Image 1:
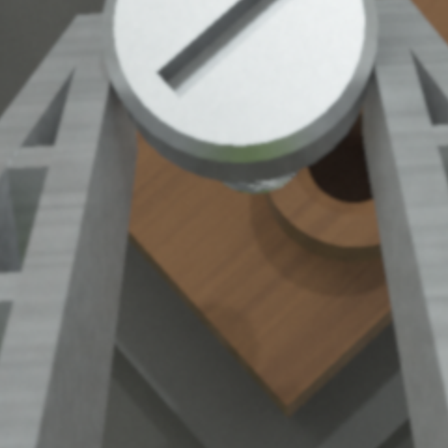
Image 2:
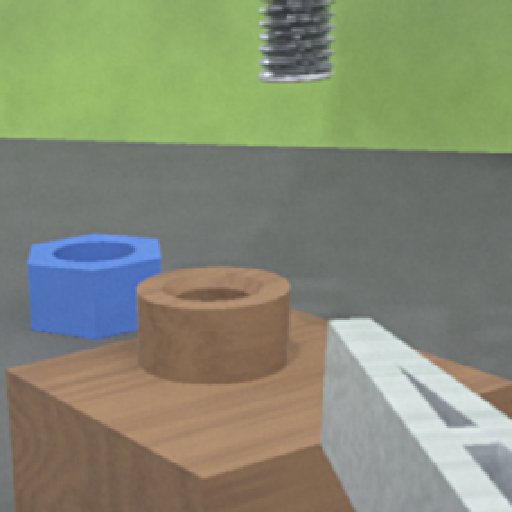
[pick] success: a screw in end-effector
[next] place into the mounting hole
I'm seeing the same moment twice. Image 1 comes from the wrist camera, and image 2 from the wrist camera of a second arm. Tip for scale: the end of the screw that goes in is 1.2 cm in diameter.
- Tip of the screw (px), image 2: (295, 78)
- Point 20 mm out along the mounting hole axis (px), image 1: (360, 116)
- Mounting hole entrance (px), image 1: (353, 154)
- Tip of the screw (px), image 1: (254, 143)
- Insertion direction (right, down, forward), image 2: [0.07, 0.92, 0.38]
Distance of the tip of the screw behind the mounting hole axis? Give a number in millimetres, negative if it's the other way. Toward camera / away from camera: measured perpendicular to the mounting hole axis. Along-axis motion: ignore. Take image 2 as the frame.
+5.6
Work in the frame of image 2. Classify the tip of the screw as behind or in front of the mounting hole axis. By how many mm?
Behind, 5.6 mm
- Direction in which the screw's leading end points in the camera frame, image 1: [0.04, 0.24, 0.97]
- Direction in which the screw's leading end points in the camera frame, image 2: [0.07, 0.93, 0.36]
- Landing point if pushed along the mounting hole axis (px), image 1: (261, 200)
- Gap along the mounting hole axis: 32.2 mm
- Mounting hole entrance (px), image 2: (212, 286)
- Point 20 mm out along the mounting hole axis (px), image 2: (212, 165)
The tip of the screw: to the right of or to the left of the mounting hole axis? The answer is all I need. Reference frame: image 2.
Right
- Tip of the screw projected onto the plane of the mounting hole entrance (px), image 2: (291, 276)
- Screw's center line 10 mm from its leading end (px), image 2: (297, 11)
